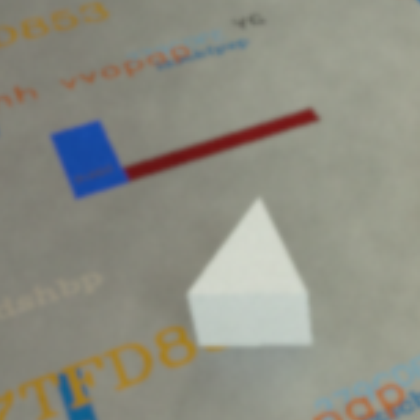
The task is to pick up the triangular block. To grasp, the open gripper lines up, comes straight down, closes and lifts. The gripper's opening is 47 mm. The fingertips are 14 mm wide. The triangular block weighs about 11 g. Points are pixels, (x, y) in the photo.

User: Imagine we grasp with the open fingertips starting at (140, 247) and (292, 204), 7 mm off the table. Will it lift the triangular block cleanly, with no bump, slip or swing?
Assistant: No.
